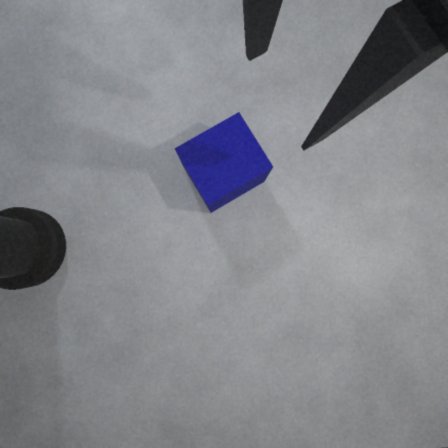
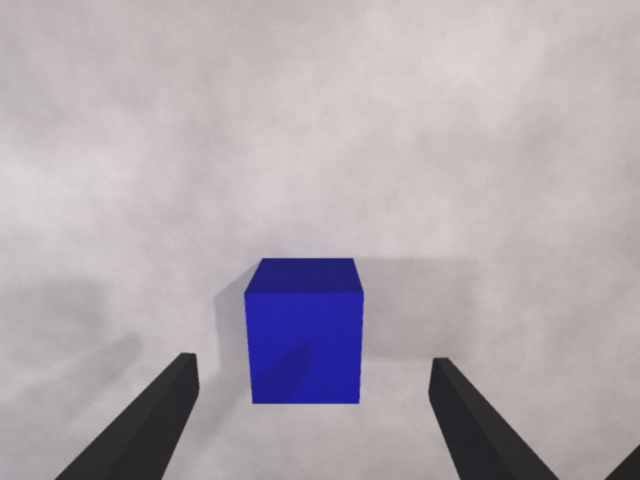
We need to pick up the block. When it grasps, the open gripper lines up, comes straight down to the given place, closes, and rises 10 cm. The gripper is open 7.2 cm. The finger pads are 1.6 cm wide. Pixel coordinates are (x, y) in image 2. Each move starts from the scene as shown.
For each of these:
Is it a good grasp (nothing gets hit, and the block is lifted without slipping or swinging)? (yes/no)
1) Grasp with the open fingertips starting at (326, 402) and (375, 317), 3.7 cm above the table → no
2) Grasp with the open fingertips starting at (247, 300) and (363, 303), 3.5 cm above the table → yes
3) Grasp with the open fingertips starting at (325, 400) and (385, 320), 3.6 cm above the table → no
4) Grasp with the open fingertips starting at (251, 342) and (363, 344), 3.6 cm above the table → yes
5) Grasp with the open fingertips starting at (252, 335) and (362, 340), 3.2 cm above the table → yes
